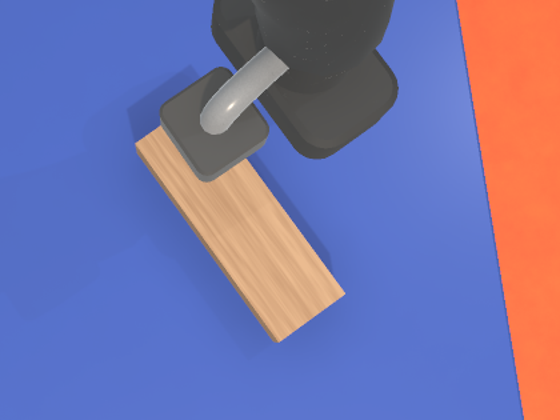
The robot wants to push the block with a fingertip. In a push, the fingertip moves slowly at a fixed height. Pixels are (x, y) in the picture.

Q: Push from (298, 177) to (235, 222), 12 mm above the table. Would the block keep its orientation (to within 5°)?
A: Yes

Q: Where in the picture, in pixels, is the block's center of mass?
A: (237, 221)

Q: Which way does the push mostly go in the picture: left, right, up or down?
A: left
